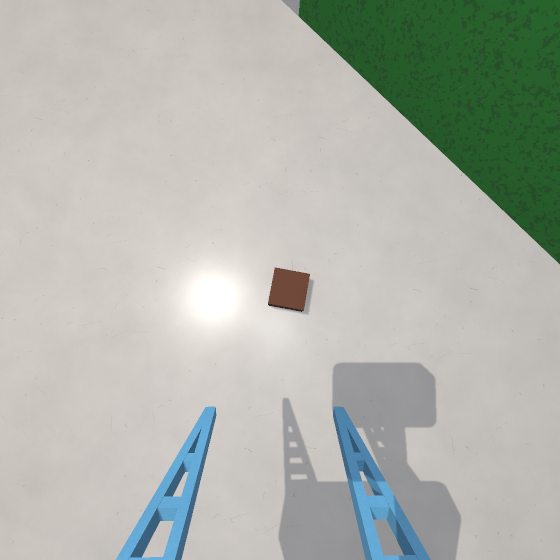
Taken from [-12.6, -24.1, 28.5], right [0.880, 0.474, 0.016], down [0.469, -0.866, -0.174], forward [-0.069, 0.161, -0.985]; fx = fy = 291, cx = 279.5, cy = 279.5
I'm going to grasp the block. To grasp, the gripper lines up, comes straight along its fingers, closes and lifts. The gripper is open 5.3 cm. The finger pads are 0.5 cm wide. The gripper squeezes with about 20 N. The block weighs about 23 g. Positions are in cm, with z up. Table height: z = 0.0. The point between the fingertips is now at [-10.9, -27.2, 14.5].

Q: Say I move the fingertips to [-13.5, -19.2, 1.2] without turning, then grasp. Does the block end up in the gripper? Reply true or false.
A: true

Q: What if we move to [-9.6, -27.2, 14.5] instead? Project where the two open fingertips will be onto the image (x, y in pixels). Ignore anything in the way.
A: [241, 426] and [359, 426]

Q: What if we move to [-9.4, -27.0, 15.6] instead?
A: [245, 432] and [374, 432]

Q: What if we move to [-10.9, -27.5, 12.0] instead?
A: [222, 403] and [321, 403]
